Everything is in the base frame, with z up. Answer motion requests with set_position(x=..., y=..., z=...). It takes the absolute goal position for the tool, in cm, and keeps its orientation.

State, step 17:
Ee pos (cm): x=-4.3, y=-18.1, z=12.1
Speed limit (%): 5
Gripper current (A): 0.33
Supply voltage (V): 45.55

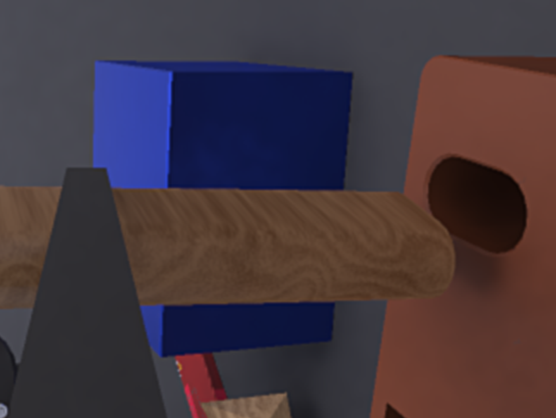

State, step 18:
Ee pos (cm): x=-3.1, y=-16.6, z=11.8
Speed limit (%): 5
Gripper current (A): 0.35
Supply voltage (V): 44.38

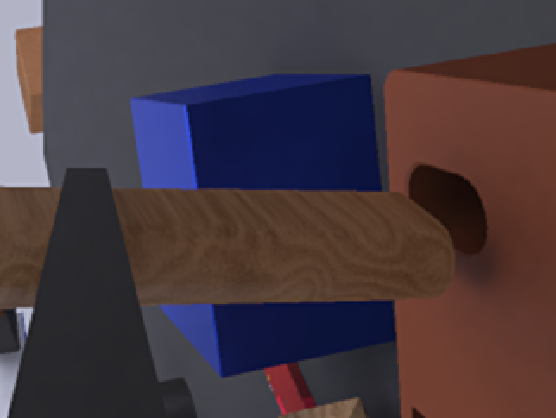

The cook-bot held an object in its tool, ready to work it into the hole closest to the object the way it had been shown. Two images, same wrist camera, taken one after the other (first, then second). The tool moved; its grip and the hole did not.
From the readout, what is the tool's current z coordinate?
11.8 cm

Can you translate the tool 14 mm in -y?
set_position(x=-3.1, y=-18.0, z=11.8)

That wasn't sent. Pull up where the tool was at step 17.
x=-4.3, y=-18.1, z=12.1
